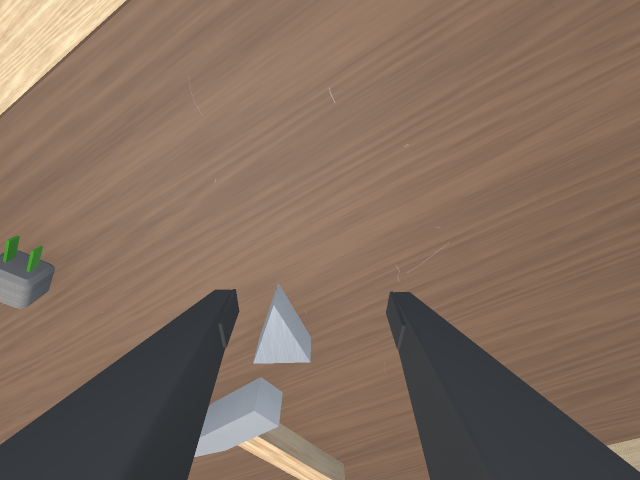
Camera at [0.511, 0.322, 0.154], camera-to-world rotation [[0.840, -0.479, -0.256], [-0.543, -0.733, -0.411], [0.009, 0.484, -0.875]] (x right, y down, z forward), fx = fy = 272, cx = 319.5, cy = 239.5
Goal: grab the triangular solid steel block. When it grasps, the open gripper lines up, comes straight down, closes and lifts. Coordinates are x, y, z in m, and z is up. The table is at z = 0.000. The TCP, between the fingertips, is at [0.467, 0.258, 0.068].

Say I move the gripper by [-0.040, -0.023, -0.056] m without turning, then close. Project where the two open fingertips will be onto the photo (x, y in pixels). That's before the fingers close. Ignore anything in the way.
[236, 290] and [329, 292]

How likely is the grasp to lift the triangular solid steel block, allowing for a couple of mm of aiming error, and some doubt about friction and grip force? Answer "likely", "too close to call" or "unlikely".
too close to call
